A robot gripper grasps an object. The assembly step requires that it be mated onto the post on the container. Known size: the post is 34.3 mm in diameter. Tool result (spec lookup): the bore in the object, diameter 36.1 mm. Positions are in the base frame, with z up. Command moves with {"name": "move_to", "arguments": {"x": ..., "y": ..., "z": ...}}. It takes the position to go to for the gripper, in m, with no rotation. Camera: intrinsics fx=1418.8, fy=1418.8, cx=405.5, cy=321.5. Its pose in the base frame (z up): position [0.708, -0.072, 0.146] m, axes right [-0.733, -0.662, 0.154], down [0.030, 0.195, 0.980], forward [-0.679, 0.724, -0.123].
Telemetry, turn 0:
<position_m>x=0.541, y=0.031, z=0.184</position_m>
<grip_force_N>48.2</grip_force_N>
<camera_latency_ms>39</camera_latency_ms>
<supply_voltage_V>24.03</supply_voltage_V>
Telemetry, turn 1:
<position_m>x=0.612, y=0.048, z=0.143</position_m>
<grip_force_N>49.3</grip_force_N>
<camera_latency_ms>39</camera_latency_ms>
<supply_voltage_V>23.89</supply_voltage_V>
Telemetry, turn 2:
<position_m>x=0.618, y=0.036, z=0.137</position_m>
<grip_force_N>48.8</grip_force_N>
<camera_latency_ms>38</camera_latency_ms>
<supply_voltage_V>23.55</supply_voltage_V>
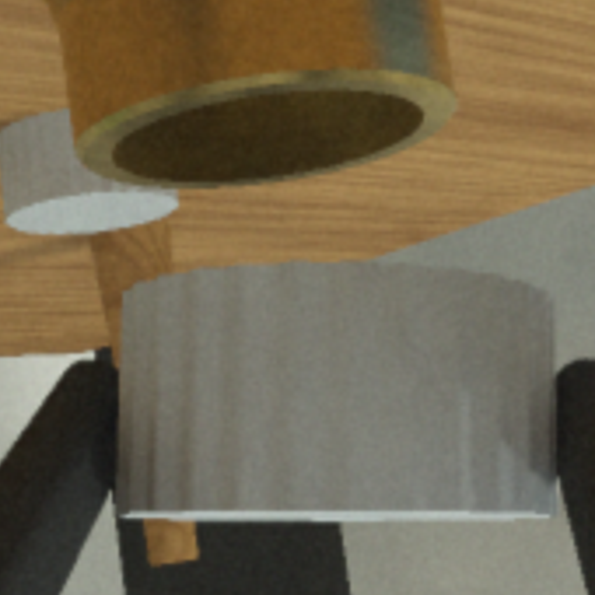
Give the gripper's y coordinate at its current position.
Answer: 0.036 m
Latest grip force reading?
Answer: 48.8 N
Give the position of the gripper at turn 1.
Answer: x=0.612, y=0.048, z=0.143
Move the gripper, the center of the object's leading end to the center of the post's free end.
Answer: {"name": "move_to", "arguments": {"x": 0.630, "y": 0.029, "z": 0.123}}
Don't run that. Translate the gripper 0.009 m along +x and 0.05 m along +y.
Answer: {"name": "move_to", "arguments": {"x": 0.627, "y": 0.086, "z": 0.137}}
